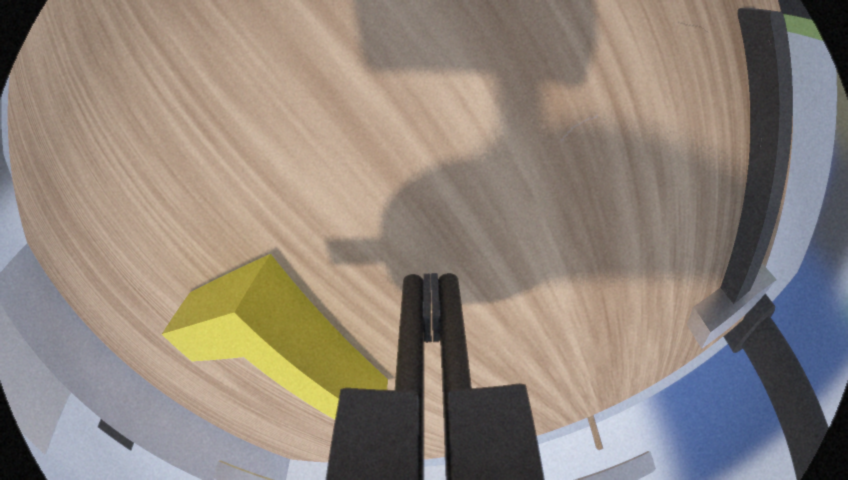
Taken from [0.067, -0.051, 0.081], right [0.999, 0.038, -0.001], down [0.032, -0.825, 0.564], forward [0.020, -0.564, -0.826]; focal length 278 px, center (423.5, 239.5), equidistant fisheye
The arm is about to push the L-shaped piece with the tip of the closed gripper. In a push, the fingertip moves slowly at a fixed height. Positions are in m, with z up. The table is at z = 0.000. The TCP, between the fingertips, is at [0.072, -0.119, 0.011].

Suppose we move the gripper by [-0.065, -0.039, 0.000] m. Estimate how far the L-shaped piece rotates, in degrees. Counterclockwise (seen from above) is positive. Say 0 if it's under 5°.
0
